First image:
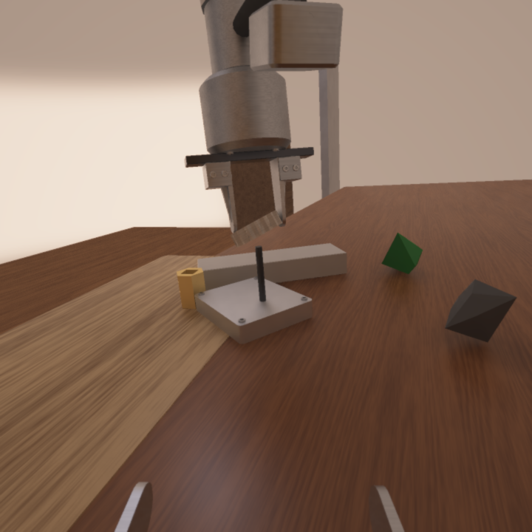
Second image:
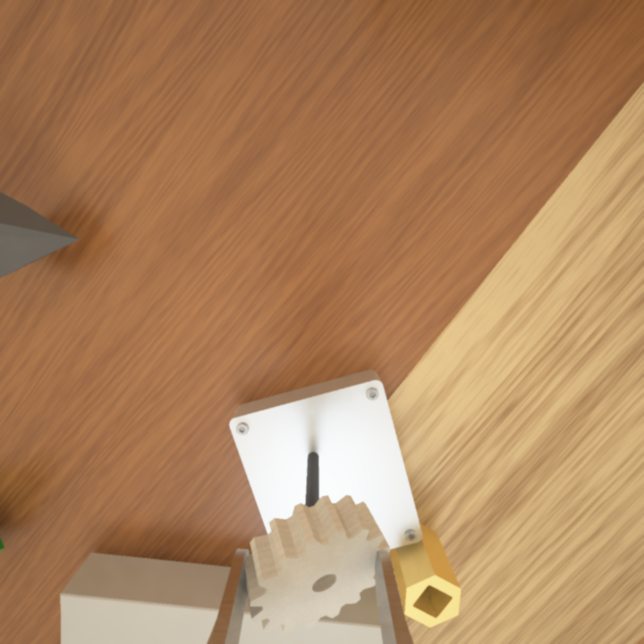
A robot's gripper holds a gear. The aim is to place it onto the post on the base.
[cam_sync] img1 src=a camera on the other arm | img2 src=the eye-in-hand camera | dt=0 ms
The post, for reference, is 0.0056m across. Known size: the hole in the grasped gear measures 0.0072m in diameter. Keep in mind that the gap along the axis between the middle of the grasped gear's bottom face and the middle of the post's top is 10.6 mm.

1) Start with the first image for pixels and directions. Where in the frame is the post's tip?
[258, 246]
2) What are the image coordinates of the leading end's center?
[259, 234]
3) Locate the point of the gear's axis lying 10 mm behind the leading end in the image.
[253, 223]
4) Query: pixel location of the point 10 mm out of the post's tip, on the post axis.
[257, 234]
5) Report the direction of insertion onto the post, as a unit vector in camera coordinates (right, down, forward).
[0.07, 0.95, 0.29]
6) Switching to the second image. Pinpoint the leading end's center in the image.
[310, 544]
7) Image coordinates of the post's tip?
[311, 536]
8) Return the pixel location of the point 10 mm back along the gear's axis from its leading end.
[323, 579]
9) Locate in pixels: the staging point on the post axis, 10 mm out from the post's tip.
[311, 561]
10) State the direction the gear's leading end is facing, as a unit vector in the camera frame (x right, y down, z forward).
[-0.35, -0.42, 0.84]
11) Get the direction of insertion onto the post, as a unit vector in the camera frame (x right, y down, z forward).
[0.00, -0.19, 0.98]
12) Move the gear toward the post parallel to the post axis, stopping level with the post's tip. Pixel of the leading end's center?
[311, 519]
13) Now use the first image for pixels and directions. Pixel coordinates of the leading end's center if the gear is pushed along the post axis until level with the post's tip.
[260, 248]
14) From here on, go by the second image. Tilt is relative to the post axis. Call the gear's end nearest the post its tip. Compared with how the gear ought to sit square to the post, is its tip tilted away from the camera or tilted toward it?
Toward it
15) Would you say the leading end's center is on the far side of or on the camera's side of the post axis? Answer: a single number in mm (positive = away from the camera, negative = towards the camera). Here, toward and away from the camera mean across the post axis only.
-6.3
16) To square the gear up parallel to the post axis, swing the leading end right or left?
Right
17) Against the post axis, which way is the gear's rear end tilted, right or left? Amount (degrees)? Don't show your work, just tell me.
21 degrees right
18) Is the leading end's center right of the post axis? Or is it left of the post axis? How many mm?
0.2 mm left
